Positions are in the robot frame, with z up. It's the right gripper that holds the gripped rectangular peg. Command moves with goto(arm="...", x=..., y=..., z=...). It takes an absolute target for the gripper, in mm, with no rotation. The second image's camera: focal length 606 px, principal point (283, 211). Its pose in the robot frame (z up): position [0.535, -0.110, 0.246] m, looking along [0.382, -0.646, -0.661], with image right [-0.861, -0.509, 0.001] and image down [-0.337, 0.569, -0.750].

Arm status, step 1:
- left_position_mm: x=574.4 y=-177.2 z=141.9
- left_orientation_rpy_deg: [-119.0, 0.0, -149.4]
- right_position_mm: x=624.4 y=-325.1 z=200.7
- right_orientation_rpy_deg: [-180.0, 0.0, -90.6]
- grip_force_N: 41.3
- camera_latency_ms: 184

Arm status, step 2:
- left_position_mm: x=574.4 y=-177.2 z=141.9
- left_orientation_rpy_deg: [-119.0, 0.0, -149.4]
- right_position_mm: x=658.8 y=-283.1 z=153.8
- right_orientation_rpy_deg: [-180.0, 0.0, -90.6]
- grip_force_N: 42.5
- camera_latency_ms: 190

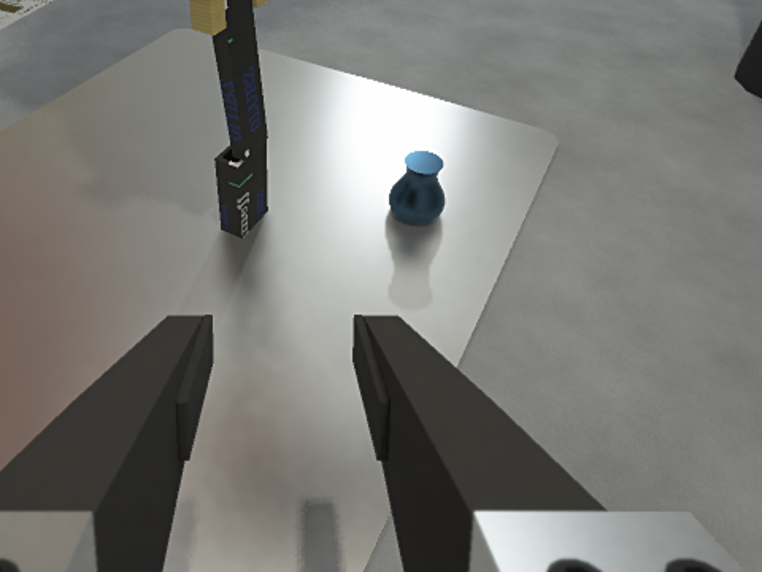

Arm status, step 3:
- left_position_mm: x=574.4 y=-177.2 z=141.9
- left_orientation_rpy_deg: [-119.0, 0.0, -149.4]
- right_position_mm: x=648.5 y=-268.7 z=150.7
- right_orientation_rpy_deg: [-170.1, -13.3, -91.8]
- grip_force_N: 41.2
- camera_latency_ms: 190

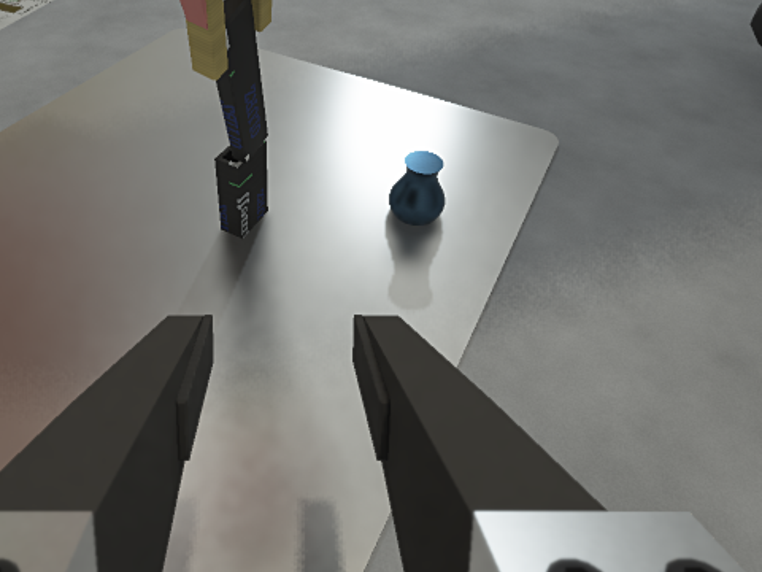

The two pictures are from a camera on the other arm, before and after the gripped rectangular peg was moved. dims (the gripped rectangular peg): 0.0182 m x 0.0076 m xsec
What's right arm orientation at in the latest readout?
[-170.1, -13.3, -91.8]
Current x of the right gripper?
648.5 mm
